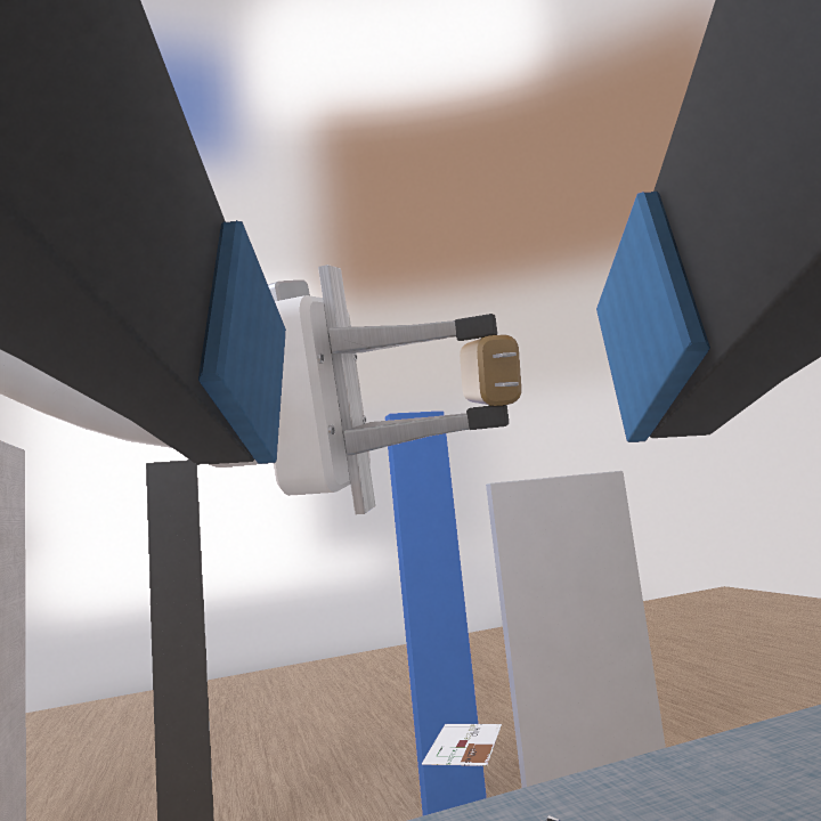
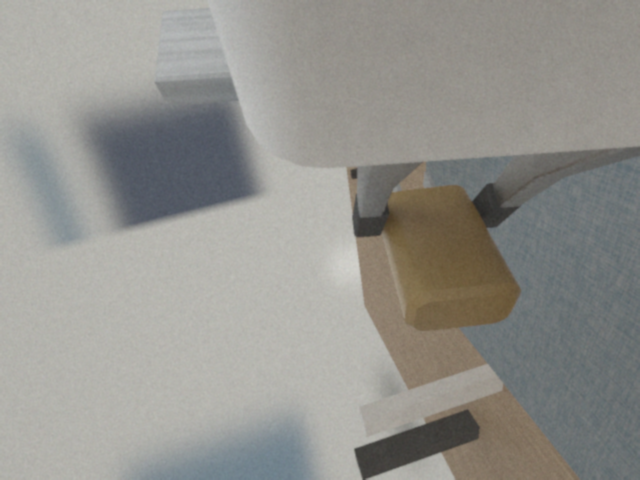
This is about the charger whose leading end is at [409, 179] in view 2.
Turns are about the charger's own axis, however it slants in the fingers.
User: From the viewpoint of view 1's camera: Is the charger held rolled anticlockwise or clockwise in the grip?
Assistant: clockwise
